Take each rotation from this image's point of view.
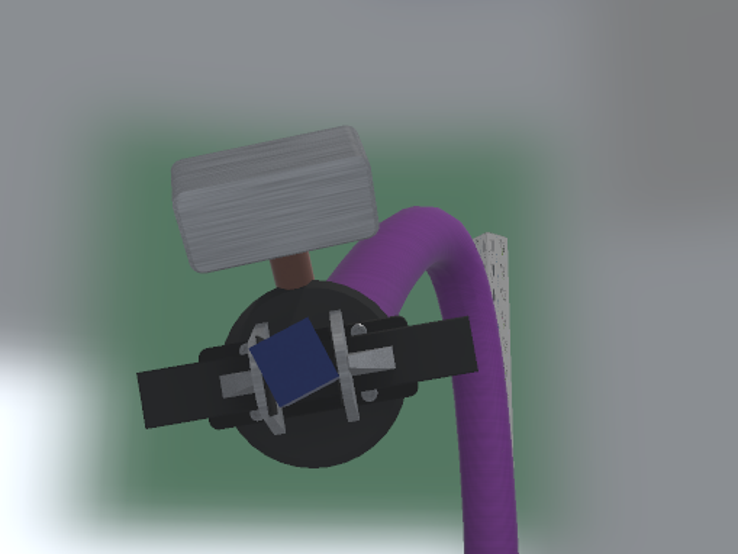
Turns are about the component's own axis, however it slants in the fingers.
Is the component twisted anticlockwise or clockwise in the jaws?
Anticlockwise
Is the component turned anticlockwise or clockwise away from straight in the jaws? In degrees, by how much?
Anticlockwise, 18°
